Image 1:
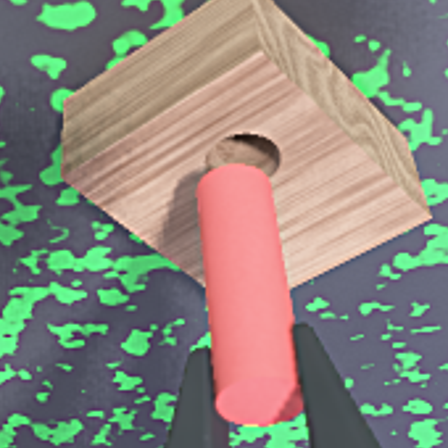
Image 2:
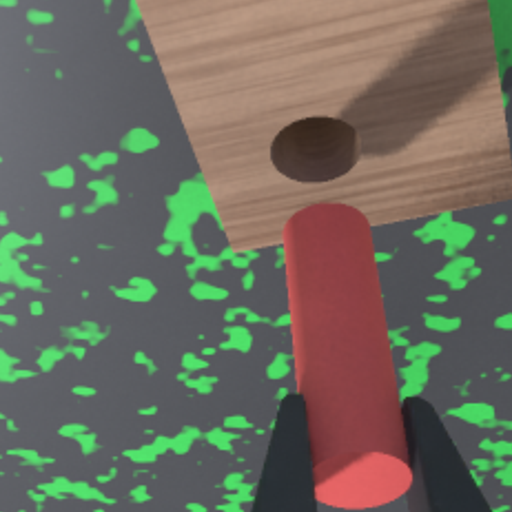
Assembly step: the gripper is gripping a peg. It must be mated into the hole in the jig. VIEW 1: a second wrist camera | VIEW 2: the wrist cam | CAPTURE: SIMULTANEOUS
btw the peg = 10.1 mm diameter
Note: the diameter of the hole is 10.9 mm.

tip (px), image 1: [233, 190]
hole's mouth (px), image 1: [242, 161]
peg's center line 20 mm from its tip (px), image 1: [249, 311]
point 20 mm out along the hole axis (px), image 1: [258, 270]
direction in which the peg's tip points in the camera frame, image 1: [0.02, -0.67, 0.74]
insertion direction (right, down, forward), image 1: [0.02, -0.67, 0.74]
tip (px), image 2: [326, 232]
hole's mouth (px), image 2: [316, 150]
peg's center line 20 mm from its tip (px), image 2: [345, 375]
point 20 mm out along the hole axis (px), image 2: [332, 279]
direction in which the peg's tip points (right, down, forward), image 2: [0.01, -0.67, 0.74]
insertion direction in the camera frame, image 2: [0.01, -0.67, 0.74]
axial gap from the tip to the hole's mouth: 9 mm
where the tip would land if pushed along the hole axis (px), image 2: [319, 176]
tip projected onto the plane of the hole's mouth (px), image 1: [227, 143]
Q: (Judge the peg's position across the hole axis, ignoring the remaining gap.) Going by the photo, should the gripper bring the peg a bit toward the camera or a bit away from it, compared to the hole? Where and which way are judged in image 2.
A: A bit toward the camera, 4 mm.
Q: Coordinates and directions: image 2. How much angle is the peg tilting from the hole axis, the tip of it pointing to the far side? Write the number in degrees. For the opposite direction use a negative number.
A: 0
